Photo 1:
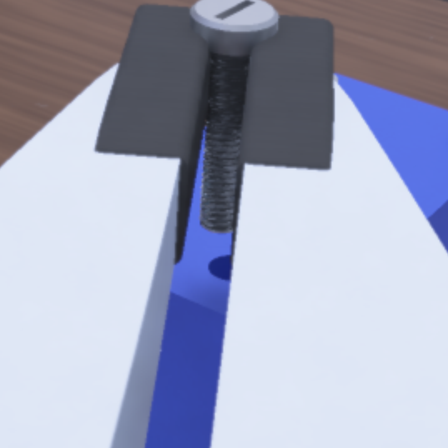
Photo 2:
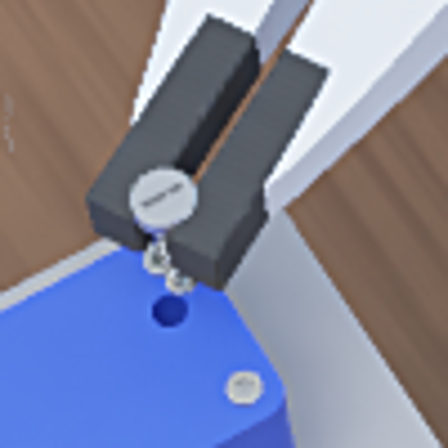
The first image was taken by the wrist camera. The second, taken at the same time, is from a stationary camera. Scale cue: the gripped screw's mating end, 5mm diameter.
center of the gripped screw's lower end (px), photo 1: (220, 223)
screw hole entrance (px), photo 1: (231, 267)
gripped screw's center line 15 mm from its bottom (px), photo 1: (228, 106)
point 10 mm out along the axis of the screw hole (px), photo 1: (236, 194)
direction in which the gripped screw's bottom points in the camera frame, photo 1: [-0.09, 0.91, 0.40]
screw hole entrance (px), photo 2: (170, 310)
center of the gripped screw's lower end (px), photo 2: (182, 280)
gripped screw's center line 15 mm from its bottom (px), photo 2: (171, 233)
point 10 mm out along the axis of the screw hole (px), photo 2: (163, 280)
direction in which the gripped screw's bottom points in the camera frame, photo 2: [-0.01, 0.47, 0.88]
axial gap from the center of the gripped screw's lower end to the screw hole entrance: 7.3 mm
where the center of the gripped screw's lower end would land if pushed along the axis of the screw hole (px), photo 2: (187, 303)
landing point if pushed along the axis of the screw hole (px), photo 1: (216, 277)

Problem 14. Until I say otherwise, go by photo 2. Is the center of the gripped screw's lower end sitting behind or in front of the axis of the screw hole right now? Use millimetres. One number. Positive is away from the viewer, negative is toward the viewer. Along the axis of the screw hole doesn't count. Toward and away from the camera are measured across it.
0.6

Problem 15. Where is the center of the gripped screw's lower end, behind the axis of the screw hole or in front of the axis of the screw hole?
behind

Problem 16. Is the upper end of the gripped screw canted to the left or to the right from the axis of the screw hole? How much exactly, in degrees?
0°
